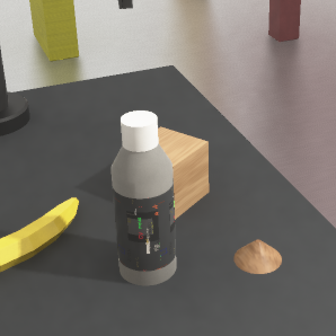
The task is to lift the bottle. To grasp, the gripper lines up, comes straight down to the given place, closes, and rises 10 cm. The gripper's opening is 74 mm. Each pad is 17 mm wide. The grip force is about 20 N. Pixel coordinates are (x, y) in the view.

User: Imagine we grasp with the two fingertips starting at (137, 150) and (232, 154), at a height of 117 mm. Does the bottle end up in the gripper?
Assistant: No.
